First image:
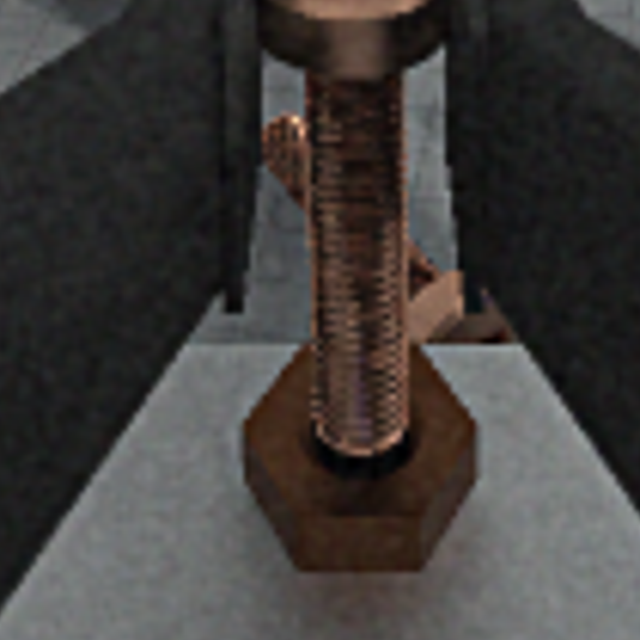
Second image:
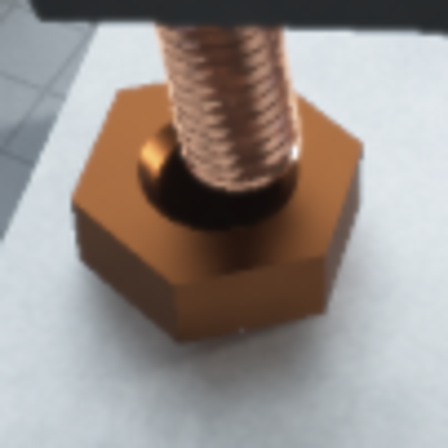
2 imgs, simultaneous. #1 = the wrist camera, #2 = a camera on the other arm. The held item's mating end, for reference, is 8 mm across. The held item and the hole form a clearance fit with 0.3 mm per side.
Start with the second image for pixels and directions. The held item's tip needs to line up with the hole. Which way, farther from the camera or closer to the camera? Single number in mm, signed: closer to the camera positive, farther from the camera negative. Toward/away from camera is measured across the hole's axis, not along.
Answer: -0.3
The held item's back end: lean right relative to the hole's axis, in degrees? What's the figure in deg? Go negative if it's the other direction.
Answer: -6.6
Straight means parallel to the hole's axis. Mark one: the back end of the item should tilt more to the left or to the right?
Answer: right
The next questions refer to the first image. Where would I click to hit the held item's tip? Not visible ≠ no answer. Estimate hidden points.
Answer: x=361, y=421
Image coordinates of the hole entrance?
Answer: x=359, y=425
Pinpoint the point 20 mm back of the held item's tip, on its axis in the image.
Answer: x=357, y=221
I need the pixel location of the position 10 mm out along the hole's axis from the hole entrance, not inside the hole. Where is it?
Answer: x=359, y=340
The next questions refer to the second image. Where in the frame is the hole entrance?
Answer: x=218, y=170
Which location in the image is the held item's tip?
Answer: x=242, y=148
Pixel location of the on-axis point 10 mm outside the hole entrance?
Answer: x=214, y=65
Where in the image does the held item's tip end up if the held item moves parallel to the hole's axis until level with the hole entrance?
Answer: x=243, y=173
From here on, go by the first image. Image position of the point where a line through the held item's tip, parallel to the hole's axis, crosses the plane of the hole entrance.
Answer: x=361, y=442
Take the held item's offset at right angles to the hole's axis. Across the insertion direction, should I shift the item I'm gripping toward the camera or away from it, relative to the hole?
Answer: I should shift it away from the camera.
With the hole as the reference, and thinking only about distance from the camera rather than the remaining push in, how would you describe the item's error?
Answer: Closer to the camera than the target
